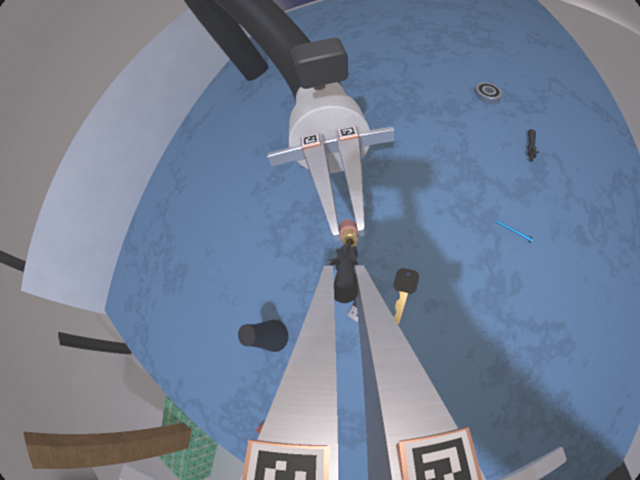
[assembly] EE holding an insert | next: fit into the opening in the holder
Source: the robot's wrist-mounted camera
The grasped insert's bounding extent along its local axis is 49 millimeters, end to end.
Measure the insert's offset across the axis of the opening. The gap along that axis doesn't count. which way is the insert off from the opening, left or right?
left
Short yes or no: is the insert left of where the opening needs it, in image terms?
Yes
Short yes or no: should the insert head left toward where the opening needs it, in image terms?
No
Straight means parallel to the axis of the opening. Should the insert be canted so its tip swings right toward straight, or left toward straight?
Left
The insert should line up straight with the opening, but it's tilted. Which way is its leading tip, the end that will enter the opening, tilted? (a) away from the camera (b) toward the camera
a
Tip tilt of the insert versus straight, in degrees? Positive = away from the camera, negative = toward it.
+3°
